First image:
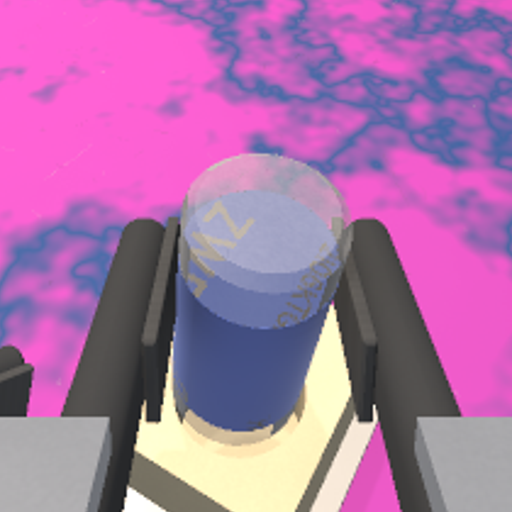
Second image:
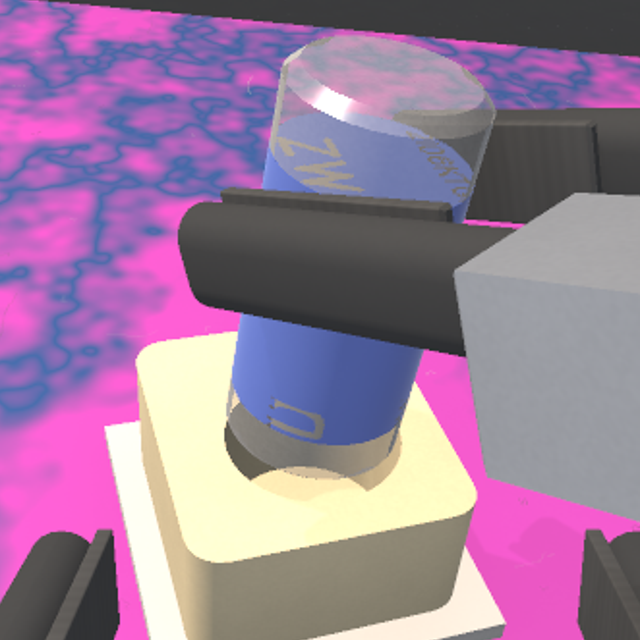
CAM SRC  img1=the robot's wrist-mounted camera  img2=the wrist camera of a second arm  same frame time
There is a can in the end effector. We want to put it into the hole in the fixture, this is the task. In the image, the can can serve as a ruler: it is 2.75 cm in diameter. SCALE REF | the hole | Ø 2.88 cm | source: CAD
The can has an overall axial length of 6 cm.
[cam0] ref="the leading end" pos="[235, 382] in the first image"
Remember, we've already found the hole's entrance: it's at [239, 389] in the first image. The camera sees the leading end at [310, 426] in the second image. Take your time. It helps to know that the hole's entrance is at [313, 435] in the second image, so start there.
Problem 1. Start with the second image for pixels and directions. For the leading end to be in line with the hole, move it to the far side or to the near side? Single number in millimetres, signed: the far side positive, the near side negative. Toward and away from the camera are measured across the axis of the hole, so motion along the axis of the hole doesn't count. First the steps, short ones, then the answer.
The second image: leading end at [310, 426], hole at [313, 435]
The first image: leading end at [235, 382], hole at [239, 389]
Let g be the gap along the axis, d the offset away from the second image's camera, and s the offset to the right in the second image
s ≈ -0.7 mm
In the second image it looks 1.4 mm out along the axis: 0.72 g + 0.69 d = 1.4
In the first image it looks -1.0 mm across the axis (right is positive): 0.78 d + 0.62 s = -1.0
Solving: g = 2.6 mm, d = -0.7 mm
Answer: 0.7
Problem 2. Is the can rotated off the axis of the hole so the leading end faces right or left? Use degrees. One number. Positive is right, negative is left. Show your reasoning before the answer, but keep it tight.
Leading end at [310, 426]
50 mm back along its center line: [376, 144]
If it were straight, that would be at [335, 145]
The difference has a component of 41.1 px right
At about 7.73 px/mm, that's 41.1 / 7.73 = 5.3 mm
Its top leans asin(5.3 / 50) = 6° that way, so its leading end points left
Answer: -6
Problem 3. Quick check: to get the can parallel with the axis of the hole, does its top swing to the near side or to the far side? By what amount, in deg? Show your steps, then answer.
If it were straight, the can would be seen about 47° from end-on
It's seen about 49° from end-on
Its top leans 49 - 47 = 2° to the far side, so its leading end points to the near side
Answer: 2 degrees to the near side
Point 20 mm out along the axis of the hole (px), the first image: [239, 338]
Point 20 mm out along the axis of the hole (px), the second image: [322, 340]
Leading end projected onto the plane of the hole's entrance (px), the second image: [309, 438]
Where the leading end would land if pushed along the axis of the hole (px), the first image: [235, 389]
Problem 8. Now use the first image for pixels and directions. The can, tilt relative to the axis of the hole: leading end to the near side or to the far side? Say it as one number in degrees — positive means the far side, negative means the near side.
3
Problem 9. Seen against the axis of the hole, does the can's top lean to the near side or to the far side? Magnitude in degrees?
3 degrees to the near side
